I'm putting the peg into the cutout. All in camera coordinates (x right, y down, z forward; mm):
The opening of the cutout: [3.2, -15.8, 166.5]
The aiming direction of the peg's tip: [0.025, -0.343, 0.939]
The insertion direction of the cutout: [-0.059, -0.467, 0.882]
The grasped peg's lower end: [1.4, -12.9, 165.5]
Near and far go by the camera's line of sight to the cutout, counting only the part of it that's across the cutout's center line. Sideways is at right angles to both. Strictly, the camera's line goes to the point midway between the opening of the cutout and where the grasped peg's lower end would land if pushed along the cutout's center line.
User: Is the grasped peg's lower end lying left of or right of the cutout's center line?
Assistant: Left
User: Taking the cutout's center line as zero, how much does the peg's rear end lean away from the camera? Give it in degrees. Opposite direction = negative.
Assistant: -9
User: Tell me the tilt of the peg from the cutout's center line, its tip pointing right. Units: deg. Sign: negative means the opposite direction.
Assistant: 3
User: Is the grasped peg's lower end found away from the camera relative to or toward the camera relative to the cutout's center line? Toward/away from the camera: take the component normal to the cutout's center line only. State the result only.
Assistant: Away
